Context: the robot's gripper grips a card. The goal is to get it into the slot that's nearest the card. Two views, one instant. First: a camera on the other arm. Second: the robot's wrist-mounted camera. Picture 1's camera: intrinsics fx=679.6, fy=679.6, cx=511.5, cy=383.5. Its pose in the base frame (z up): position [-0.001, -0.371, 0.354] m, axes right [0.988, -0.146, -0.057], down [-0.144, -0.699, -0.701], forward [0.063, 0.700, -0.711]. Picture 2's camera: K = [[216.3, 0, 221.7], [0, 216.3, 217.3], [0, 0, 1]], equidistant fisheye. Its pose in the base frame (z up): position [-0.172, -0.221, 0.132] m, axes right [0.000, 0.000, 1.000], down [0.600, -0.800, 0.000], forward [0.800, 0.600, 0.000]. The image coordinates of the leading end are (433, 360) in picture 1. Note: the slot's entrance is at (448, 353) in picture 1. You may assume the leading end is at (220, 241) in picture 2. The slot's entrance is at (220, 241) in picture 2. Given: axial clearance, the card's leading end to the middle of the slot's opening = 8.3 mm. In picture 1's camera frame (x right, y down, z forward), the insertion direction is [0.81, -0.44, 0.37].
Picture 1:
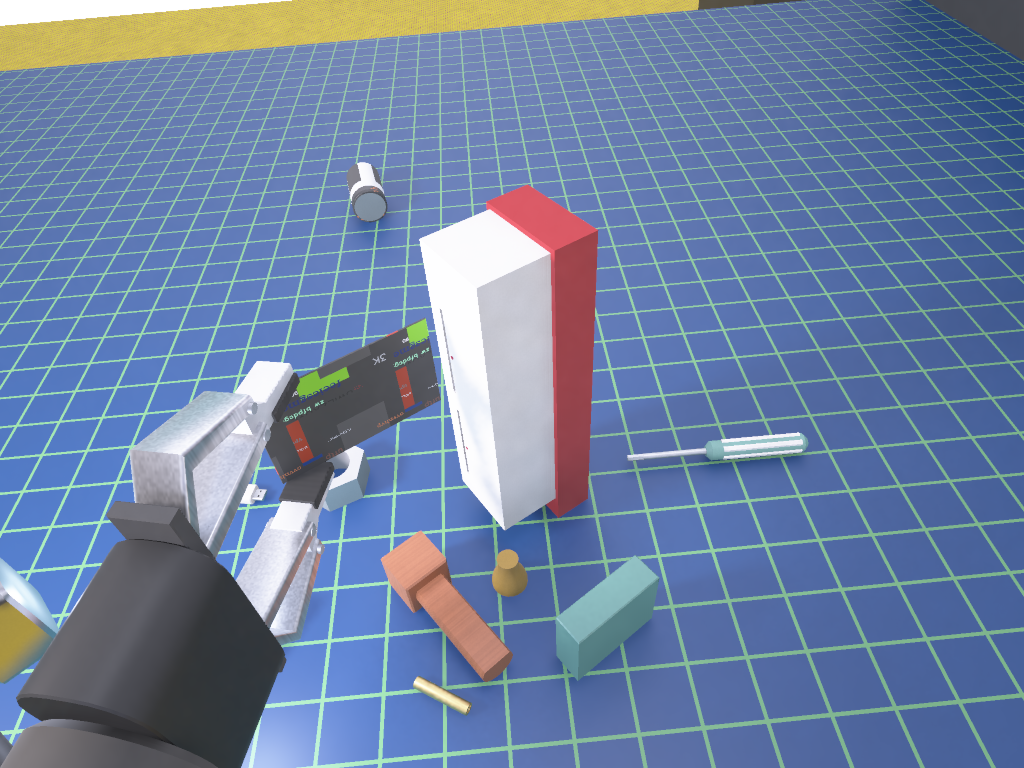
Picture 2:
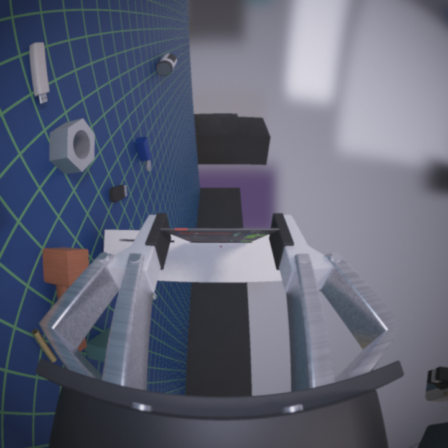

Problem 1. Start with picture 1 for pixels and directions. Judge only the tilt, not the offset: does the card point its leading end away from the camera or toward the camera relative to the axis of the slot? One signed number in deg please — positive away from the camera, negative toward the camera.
0.3
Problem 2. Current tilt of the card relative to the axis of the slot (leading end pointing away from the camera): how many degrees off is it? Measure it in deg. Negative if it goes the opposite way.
0.3
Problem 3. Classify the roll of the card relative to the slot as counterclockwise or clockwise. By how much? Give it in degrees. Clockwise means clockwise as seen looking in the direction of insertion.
0.0 deg
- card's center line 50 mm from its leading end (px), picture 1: (339, 408)
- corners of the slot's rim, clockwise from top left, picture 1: (439, 307), (442, 310), (456, 393), (453, 391)
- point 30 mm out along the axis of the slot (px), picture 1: (394, 380)
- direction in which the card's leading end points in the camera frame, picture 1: [0.81, -0.45, 0.38]
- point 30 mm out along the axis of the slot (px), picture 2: (220, 239)
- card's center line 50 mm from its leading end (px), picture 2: (220, 236)
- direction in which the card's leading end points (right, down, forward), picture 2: [0.00, 0.17, 0.99]
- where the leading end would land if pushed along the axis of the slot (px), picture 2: (220, 241)
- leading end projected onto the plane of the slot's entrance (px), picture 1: (448, 353)
